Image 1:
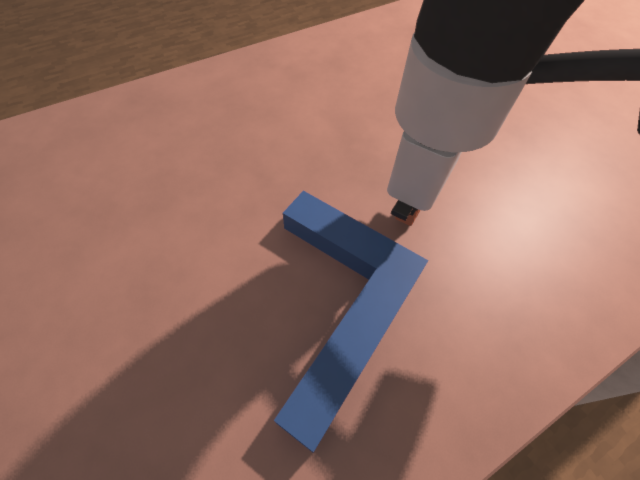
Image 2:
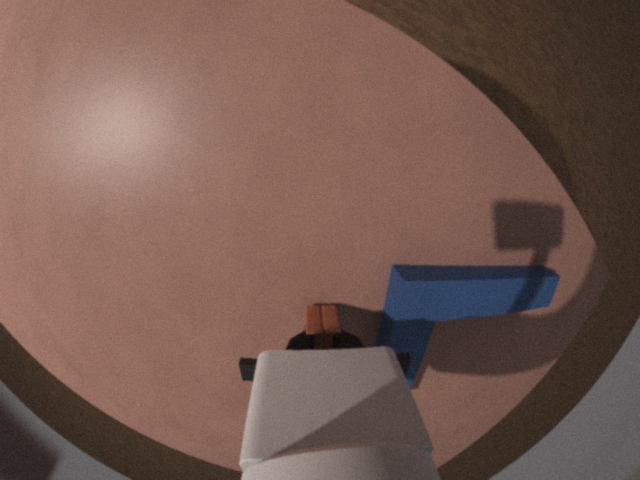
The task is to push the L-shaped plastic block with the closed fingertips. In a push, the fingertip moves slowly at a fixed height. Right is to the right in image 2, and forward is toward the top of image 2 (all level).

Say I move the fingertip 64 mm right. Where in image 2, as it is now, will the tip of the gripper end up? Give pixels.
(412, 310)

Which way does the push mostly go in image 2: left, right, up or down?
right

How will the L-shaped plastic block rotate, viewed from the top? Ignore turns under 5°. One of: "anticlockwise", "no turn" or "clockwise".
no turn
